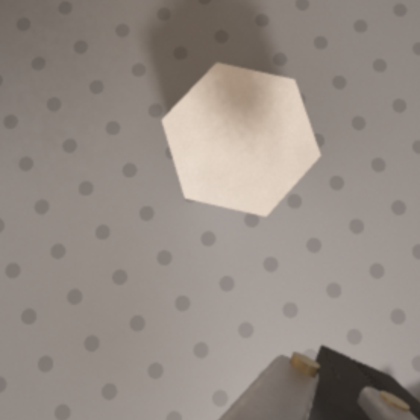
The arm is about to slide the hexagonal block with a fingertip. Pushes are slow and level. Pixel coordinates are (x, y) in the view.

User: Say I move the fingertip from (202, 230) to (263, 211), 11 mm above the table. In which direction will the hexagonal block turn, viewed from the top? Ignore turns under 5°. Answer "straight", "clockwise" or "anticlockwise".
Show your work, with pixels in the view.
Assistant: In the view, it goes mostly right.
The center of mass is at (238, 144).
The push's line passes below the center of mass.
Pushing right, below the center of mass, turns it counterclockwise.
Answer: anticlockwise
